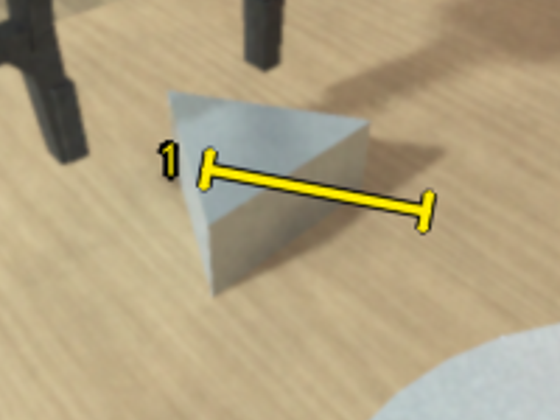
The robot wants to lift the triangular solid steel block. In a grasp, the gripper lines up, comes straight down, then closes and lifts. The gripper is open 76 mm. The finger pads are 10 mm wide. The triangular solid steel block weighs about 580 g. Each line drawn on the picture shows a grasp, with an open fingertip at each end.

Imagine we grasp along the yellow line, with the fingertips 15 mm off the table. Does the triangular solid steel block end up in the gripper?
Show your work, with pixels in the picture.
Open fingertips: (207, 169) and (426, 211)
Way in: a finger hits the triangular solid steel block at (208, 121).
Answer: No.
